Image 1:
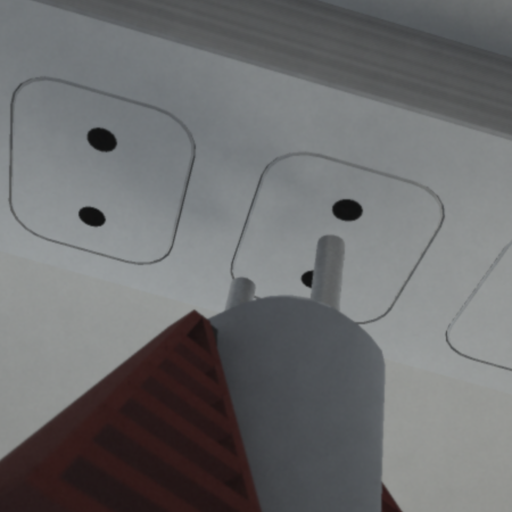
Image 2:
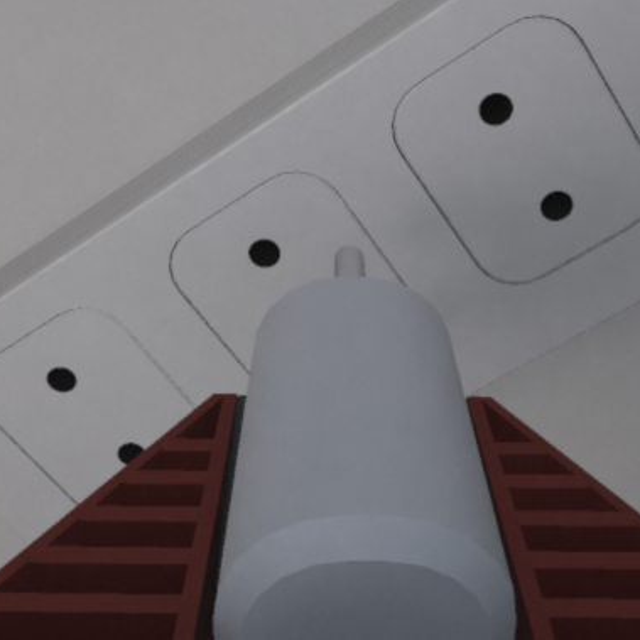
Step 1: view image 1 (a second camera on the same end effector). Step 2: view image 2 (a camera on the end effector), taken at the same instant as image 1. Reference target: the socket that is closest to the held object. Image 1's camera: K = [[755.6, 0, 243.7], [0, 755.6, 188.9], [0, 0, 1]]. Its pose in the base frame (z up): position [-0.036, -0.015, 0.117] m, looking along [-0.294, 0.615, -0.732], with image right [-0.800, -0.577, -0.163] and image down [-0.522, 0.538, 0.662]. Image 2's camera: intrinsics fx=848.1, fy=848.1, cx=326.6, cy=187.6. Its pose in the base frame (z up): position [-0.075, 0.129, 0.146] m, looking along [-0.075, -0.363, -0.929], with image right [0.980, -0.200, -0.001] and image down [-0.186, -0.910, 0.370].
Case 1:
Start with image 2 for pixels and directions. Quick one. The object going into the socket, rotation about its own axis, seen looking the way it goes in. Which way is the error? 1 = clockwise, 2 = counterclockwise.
1
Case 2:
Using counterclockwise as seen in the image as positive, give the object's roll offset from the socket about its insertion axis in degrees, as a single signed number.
-35
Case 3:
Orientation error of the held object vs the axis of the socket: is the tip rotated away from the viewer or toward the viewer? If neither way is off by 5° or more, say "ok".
ok
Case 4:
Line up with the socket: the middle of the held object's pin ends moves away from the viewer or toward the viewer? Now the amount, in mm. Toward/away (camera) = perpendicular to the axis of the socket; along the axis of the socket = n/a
Away, 2.3 mm
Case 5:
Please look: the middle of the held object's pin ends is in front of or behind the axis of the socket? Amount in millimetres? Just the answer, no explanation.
In front, 2.3 mm
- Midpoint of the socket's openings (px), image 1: (330, 246)
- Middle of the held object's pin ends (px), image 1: (285, 263)
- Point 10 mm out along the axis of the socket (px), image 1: (325, 289)
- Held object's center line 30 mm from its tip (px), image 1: (258, 425)
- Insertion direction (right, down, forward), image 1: [0.16, -0.66, 0.73]
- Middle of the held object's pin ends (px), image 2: (347, 313)
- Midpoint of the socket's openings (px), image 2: (298, 296)
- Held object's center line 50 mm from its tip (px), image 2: (358, 571)
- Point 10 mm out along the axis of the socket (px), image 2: (296, 328)
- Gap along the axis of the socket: 9.2 mm
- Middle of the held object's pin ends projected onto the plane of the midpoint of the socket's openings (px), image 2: (346, 284)
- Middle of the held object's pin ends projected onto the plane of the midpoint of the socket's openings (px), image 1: (292, 225)
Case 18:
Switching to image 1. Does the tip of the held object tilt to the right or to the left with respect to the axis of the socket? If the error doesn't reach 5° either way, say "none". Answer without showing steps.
none
